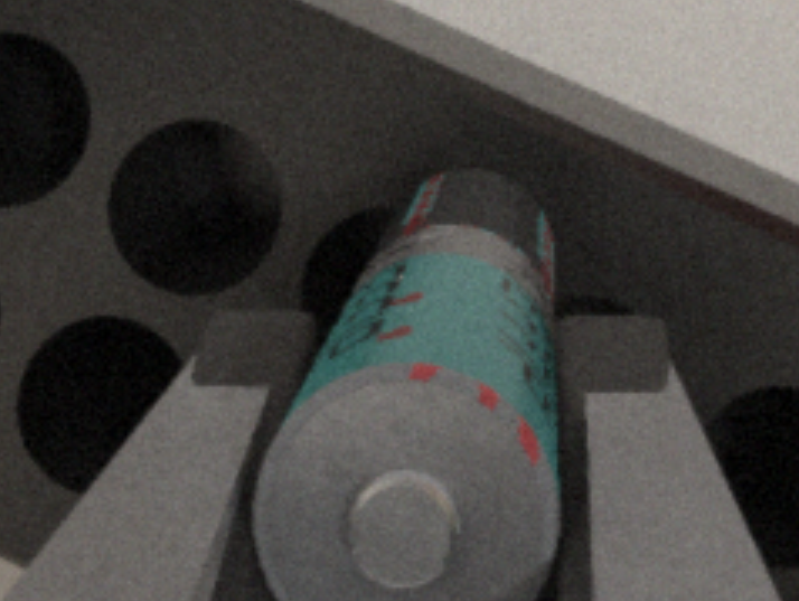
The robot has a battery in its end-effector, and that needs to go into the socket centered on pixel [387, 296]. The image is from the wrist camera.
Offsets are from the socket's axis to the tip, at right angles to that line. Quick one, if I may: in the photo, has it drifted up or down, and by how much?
Up, 6.0 mm
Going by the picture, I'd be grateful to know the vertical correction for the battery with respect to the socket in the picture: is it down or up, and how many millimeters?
Down, 6.0 mm
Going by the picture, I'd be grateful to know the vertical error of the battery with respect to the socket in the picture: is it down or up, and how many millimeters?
Up, 6.0 mm
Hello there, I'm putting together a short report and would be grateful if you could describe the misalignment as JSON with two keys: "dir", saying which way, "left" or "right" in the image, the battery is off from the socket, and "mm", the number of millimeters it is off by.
{"dir": "right", "mm": 8.0}
